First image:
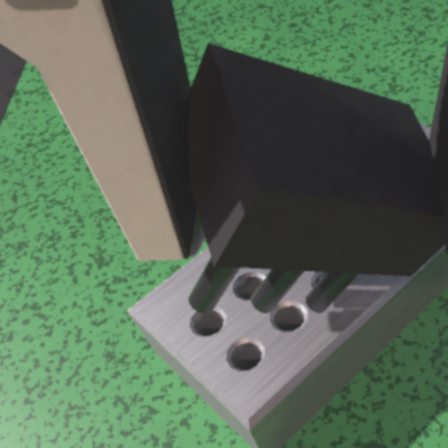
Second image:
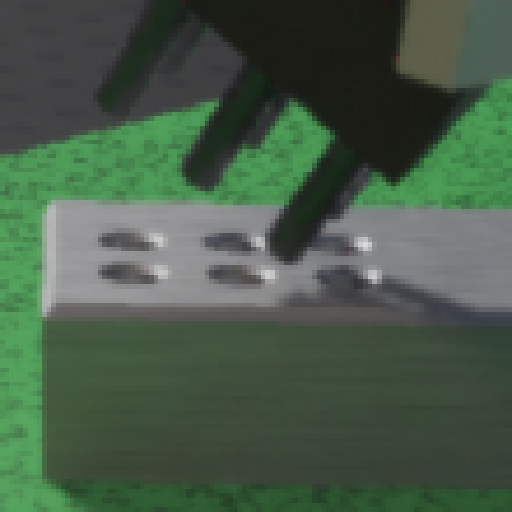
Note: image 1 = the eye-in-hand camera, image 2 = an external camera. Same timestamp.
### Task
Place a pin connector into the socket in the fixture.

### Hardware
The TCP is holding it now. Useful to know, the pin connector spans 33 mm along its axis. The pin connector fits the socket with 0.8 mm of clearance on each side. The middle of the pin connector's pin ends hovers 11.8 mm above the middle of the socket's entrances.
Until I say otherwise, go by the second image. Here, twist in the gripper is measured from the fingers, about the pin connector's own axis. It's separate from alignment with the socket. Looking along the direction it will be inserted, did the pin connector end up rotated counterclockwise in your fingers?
Yes
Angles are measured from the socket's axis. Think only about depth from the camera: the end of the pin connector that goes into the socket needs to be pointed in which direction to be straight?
Toward the camera
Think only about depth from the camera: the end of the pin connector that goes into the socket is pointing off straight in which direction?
Away from the camera
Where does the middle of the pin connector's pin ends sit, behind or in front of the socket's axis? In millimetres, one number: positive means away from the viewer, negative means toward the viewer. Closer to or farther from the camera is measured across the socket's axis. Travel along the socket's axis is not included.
-1.5
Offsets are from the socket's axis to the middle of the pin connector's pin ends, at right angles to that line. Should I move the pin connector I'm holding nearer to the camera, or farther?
I should move it farther.
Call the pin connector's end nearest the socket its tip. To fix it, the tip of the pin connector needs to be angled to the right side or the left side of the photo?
It needs to be angled to the right side.
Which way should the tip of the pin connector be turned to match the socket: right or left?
Right
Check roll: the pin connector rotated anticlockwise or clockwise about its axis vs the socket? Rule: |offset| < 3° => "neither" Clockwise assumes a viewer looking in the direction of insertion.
Clockwise
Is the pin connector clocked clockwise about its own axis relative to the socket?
Yes
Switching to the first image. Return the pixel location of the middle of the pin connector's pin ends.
(254, 275)
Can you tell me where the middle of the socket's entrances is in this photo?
(269, 300)
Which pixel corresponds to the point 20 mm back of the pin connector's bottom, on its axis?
(304, 202)
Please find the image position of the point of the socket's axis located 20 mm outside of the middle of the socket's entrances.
(250, 234)
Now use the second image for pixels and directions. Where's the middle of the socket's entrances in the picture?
(237, 258)
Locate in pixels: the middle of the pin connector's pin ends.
(221, 154)
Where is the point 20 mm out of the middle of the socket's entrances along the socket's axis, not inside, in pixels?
(245, 74)
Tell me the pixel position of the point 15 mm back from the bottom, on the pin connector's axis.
(289, 50)
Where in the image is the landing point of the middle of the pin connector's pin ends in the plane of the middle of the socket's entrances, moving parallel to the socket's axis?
(217, 261)
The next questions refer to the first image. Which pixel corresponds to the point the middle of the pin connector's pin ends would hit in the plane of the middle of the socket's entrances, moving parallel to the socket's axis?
(264, 311)
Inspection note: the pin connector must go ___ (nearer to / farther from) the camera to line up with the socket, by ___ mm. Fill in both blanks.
Farther from, 2.3 mm
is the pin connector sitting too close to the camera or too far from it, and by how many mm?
too close to the camera, 2.3 mm
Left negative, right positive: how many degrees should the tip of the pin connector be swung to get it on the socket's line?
34°
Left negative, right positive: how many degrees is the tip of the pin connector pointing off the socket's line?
-34°
